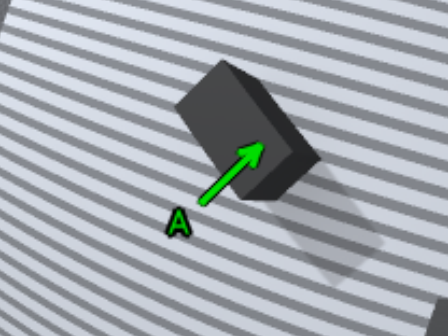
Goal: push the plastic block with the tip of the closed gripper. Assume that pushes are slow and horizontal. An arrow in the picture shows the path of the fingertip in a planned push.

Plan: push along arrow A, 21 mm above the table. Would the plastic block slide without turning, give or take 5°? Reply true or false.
false
